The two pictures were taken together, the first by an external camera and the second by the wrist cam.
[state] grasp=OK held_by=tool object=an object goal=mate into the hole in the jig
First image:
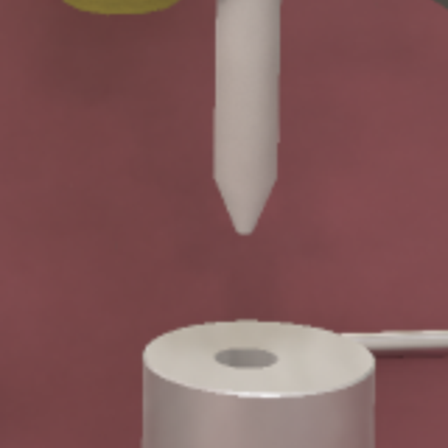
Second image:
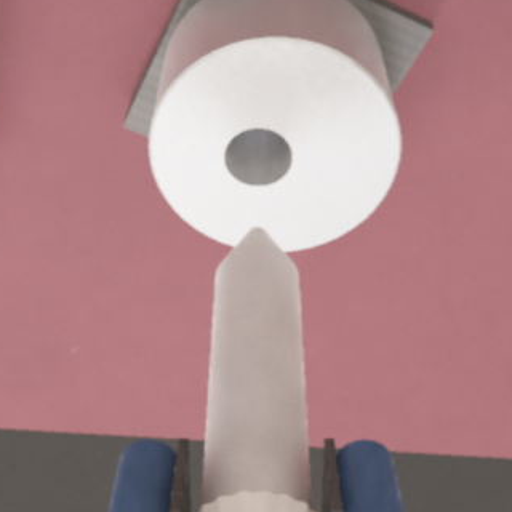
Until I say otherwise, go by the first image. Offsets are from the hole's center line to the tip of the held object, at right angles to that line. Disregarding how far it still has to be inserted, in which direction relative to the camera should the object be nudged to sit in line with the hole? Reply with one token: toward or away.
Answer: toward
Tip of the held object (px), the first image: (244, 231)
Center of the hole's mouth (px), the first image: (246, 358)
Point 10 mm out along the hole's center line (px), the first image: (246, 326)
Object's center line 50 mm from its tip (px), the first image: (247, 67)
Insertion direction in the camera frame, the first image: [0.00, 0.99, 0.15]
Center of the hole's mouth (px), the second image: (258, 158)
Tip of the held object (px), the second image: (257, 234)
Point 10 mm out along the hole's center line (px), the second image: (258, 177)
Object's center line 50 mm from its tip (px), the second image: (256, 388)
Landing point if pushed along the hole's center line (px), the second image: (257, 150)
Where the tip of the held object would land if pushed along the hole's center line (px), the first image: (242, 355)
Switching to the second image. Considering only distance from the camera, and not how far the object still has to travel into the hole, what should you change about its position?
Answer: Move it farther from the camera
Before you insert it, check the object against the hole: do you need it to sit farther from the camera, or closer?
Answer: Farther
